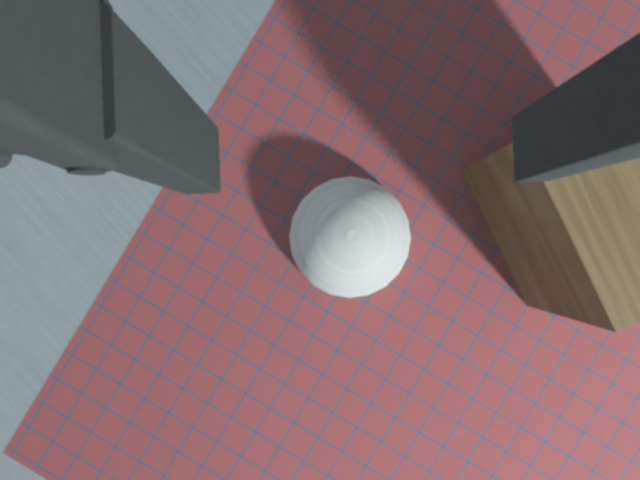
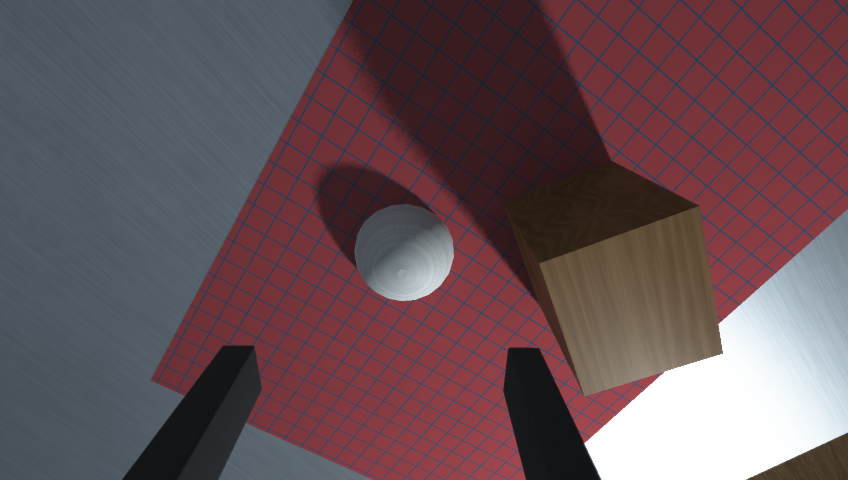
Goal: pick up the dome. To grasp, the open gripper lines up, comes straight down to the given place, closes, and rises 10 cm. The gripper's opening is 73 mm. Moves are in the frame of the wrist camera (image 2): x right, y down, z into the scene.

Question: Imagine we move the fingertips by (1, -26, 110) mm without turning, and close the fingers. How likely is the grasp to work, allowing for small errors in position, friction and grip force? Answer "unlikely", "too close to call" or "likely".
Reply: too close to call

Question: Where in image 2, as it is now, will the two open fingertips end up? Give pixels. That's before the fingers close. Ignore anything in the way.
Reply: (339, 260) and (469, 262)

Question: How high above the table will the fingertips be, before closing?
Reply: 14 mm
